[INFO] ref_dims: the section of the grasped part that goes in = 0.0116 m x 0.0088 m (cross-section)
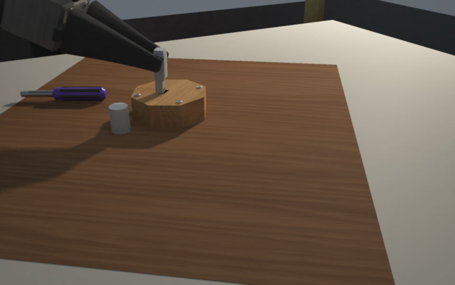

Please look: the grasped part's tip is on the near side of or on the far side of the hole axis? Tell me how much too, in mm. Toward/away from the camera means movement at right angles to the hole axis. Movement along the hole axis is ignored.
Unclear from this view: somewhere between 13.0 mm to the near side and 0.0 mm. I'd look again from closer, or from another side.

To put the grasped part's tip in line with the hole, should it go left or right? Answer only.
right

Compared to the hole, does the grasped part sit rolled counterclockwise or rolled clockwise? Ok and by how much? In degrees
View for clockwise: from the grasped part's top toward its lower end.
Unclear from this view: probably between 22° clockwise and 21° counterclockwise. A closer look or another angle would help.

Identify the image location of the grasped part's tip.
[161, 91]

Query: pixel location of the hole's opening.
[163, 91]

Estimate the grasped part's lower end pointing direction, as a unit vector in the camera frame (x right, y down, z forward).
[-0.04, 0.88, 0.47]

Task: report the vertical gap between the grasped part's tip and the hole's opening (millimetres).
1.3 mm

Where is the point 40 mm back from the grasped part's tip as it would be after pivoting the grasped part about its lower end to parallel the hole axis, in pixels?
[158, 54]

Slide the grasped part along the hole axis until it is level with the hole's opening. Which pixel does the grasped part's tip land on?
[161, 92]
